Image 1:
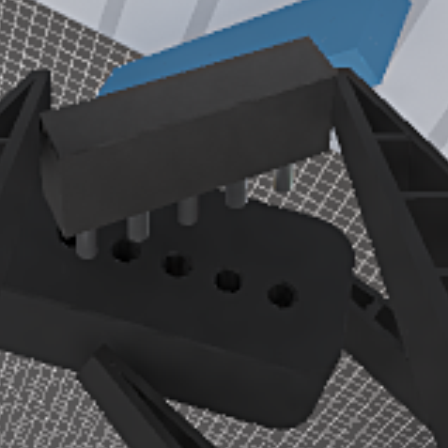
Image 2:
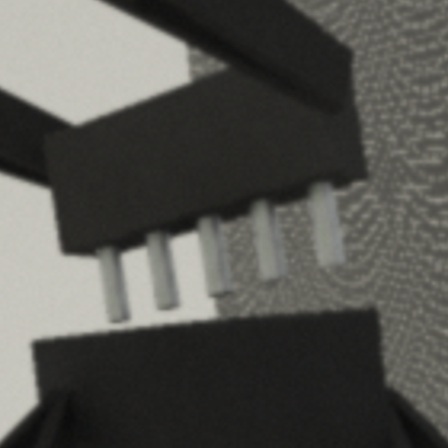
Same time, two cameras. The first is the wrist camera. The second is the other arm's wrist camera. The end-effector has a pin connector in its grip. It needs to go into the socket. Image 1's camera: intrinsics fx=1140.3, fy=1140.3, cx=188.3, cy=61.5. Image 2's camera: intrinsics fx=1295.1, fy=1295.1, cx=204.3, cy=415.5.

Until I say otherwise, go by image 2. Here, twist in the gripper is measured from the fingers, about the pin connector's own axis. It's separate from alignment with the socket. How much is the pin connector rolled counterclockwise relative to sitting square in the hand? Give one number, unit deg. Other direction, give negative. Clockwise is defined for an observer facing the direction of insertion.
24

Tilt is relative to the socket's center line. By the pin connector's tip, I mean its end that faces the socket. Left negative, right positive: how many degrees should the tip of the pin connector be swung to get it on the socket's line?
-3°

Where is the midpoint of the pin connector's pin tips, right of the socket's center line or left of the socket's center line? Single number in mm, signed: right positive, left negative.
6

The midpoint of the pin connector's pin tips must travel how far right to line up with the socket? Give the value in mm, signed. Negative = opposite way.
-6

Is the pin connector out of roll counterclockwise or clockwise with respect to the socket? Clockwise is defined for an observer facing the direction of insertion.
Counterclockwise

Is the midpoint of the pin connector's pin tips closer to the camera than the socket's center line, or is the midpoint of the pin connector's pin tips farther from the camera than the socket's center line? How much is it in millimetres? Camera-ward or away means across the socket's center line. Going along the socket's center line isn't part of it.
3 mm farther

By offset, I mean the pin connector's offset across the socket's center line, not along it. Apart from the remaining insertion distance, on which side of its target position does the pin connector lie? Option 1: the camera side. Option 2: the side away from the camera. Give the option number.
2

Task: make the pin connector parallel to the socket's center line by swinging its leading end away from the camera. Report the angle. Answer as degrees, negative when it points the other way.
9

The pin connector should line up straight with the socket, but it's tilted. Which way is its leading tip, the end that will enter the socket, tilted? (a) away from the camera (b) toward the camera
b
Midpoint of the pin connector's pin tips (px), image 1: (187, 217)
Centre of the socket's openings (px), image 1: (176, 263)
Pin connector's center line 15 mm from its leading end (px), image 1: (189, 147)
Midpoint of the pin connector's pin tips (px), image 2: (220, 294)
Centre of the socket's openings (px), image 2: (176, 326)
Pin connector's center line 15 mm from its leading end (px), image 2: (201, 177)
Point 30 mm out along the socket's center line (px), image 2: (149, 79)
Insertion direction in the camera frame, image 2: [0.11, 0.99, 0.09]
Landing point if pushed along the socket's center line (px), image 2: (223, 321)
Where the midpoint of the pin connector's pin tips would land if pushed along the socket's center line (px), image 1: (183, 230)

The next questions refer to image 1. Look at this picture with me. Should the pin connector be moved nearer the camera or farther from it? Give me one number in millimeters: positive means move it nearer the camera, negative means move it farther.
+6 mm

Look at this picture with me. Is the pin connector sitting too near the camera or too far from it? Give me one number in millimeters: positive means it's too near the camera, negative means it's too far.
-6 mm
